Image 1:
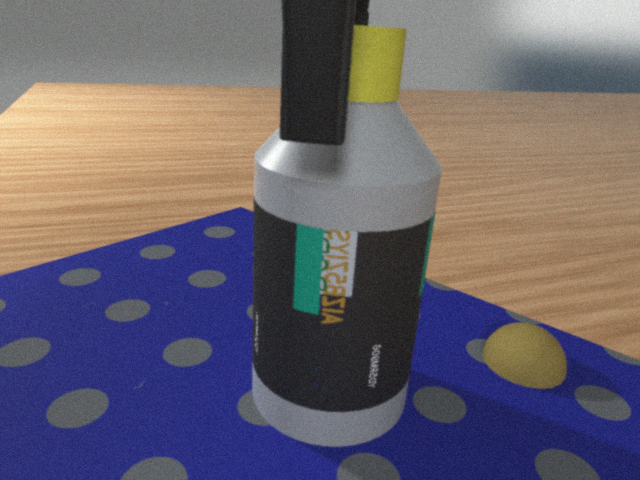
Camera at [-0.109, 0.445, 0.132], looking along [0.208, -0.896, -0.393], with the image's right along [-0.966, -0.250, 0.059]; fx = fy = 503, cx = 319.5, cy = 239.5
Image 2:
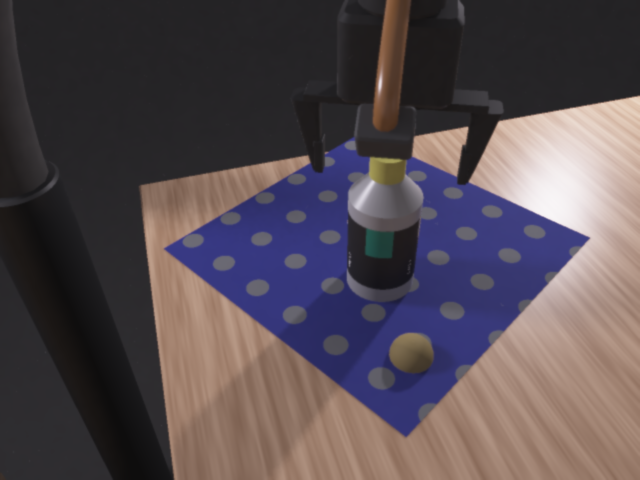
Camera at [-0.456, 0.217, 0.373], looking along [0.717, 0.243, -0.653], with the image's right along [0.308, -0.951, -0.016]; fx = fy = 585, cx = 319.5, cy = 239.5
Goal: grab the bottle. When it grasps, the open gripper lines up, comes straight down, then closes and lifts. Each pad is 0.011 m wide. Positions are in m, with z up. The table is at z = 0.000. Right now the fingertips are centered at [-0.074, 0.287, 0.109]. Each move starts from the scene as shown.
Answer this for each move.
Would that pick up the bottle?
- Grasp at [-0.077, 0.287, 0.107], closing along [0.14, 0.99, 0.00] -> Yes.
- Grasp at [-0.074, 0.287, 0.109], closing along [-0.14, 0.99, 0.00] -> Yes.
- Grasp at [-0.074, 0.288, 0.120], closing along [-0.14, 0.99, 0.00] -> Yes.
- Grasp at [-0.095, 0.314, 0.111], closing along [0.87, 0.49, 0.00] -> No.
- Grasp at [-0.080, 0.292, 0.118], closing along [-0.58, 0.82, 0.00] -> Yes.
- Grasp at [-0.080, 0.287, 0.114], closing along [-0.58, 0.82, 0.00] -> Yes.
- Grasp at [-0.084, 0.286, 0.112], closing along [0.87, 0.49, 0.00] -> Yes.
